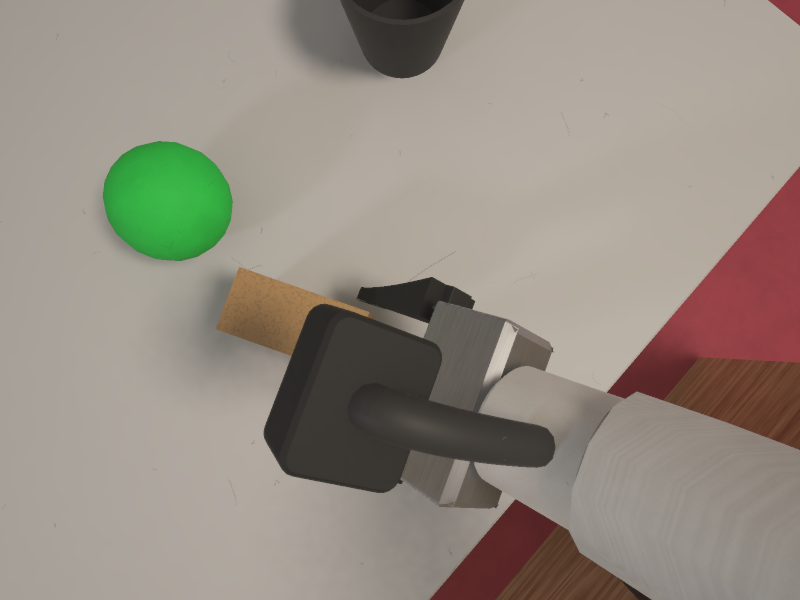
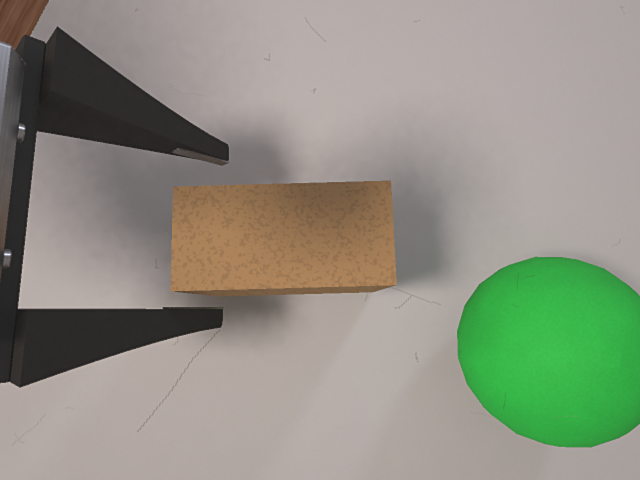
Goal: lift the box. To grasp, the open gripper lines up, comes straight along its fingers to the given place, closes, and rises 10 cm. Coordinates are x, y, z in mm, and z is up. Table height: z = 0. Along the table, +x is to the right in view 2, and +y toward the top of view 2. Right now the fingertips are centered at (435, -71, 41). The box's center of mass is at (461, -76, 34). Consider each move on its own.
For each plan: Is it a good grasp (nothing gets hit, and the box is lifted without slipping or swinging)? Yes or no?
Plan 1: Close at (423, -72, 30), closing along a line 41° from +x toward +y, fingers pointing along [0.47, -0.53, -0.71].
No
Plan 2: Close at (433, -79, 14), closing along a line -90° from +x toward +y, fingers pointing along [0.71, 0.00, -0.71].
Yes
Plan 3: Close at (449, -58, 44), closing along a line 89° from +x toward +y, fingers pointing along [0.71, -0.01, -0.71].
No
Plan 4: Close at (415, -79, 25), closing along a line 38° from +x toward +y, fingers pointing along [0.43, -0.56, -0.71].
No
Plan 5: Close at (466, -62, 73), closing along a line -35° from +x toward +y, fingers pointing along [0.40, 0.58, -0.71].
No
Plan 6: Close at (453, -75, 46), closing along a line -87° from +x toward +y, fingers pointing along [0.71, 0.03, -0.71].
Yes
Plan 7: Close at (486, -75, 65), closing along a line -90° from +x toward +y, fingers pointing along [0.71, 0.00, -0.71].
Yes
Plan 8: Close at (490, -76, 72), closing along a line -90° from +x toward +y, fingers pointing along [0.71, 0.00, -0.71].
No
